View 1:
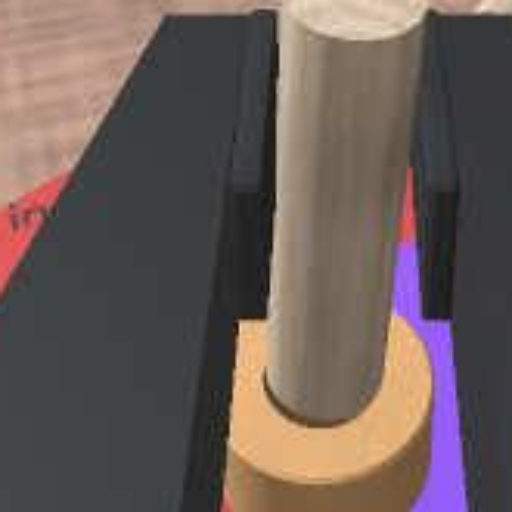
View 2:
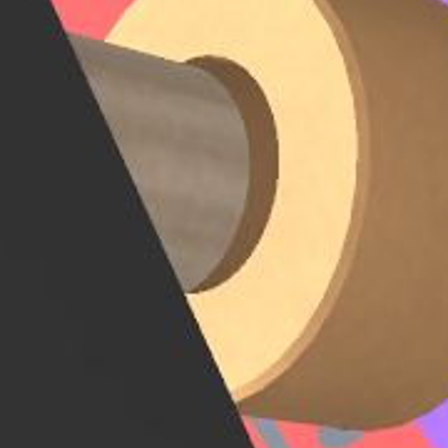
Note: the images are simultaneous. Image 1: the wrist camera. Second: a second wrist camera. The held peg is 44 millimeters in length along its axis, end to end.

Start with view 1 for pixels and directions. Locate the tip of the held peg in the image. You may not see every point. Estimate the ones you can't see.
(324, 367)
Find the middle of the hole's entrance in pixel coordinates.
(321, 375)
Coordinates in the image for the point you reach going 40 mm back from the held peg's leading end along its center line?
(351, 37)
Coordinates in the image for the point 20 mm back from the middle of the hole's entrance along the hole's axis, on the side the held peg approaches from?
(319, 230)
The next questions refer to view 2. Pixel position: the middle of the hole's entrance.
(195, 173)
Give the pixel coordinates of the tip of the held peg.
(162, 181)
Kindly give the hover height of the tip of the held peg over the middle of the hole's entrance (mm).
2.7 mm
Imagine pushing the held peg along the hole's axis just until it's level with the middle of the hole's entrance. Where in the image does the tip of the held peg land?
(205, 190)
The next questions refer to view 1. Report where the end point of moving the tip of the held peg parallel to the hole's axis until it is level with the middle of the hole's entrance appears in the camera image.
(325, 385)
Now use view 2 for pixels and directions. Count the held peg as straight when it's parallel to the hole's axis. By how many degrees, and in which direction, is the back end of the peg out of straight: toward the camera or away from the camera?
2.9°, toward the camera
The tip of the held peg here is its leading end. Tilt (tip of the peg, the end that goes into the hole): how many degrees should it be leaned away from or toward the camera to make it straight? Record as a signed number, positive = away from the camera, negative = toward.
-2.9°
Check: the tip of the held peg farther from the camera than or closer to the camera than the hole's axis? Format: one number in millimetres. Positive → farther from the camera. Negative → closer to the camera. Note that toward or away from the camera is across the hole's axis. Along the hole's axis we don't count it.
-1.0
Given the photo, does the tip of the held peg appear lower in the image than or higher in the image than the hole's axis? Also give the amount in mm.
lower, 0.7 mm
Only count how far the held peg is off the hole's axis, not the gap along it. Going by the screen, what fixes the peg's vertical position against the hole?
Bring it higher
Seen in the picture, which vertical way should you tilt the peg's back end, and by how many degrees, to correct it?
Down, 2.1°
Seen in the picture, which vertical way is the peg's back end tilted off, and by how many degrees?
Up, 2.1°
